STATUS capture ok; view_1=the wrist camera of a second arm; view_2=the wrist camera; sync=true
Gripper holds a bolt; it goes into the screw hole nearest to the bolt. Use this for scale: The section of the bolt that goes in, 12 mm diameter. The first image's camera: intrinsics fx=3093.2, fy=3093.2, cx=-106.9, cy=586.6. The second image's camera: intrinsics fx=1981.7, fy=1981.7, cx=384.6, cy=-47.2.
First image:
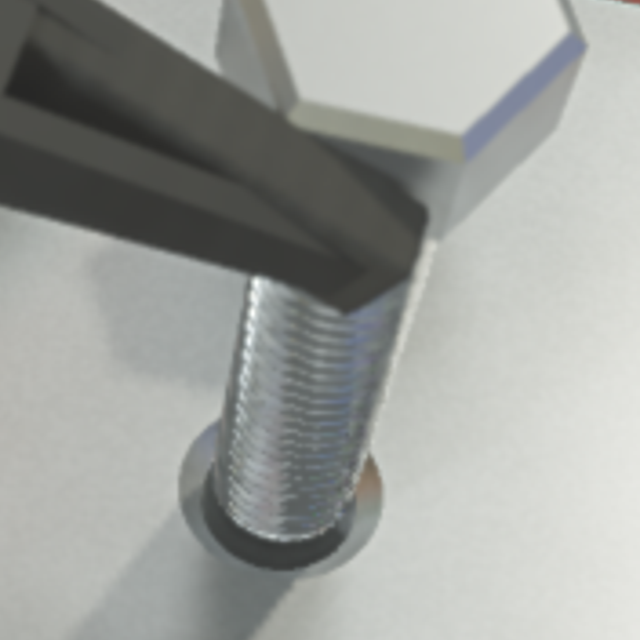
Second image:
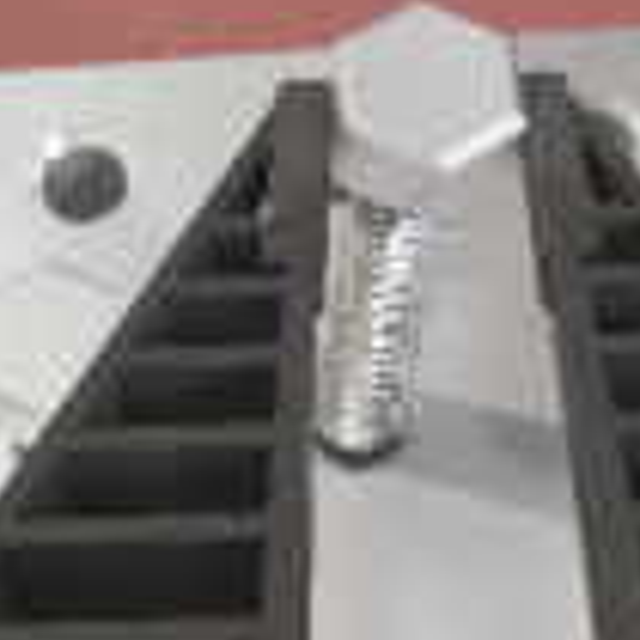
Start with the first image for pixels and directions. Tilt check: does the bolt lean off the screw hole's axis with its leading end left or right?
left

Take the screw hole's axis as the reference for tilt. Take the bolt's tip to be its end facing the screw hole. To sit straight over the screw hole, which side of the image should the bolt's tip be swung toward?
Right

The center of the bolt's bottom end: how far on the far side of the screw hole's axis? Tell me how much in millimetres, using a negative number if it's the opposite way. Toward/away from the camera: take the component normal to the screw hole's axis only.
0.0

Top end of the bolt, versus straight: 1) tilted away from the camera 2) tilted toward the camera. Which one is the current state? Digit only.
2

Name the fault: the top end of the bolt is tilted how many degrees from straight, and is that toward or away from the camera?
8 degrees toward the camera
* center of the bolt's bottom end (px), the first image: (283, 476)
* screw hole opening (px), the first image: (280, 490)
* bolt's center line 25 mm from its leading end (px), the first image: (317, 346)
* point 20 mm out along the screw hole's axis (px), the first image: (305, 359)
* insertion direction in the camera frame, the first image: [0.01, 0.47, 0.88]
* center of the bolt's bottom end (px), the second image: (357, 409)
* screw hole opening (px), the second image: (358, 416)
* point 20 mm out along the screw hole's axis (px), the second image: (353, 349)
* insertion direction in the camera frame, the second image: [0.02, 0.60, 0.80]
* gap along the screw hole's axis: 2.4 mm
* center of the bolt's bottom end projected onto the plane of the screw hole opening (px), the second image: (358, 416)
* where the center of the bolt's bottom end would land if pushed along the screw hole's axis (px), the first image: (280, 490)
